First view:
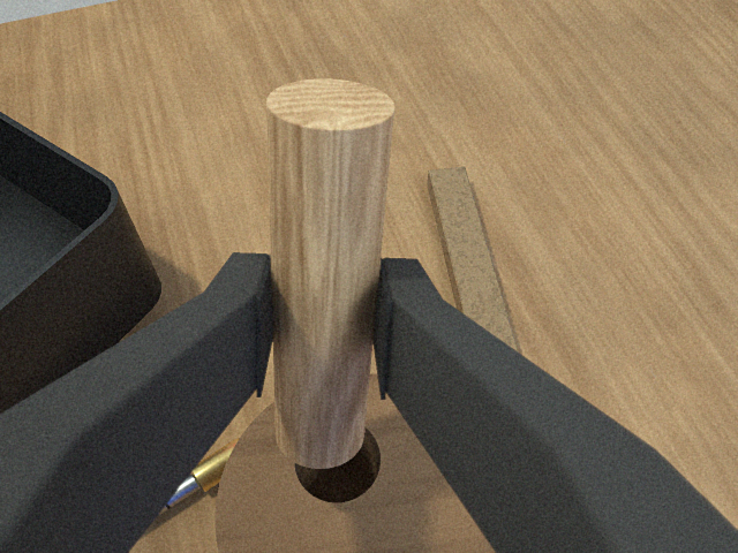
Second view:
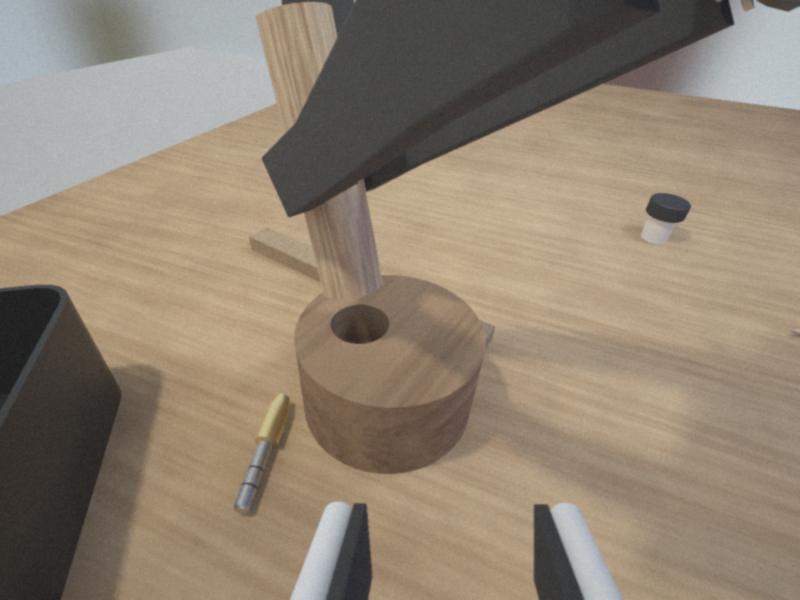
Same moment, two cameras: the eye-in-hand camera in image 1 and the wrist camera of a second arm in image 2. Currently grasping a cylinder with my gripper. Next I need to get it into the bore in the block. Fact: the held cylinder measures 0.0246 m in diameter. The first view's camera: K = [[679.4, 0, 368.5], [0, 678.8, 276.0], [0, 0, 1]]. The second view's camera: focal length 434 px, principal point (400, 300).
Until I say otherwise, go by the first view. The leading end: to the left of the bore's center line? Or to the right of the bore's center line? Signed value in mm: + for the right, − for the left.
-3.8
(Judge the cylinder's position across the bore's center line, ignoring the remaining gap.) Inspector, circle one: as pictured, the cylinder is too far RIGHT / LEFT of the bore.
Left
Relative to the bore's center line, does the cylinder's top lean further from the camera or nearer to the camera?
Further
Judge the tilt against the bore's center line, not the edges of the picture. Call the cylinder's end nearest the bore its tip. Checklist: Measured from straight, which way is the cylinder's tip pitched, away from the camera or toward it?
The tip is pitched 18° toward the camera.
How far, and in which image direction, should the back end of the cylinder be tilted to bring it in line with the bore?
7° to the left
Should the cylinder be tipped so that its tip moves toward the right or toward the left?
Its tip should move toward the right.
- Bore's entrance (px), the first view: (337, 459)
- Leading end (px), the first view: (320, 432)
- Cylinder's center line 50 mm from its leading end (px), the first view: (324, 290)
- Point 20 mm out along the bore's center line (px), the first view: (334, 435)
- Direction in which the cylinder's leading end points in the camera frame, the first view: [-0.06, 0.80, 0.60]
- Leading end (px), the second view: (353, 286)
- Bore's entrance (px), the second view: (360, 323)
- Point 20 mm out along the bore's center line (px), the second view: (359, 287)
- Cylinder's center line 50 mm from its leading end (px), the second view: (325, 160)
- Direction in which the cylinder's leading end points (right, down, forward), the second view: [0.16, 0.91, 0.39]
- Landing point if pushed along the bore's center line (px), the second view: (354, 327)
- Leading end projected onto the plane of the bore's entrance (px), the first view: (325, 459)
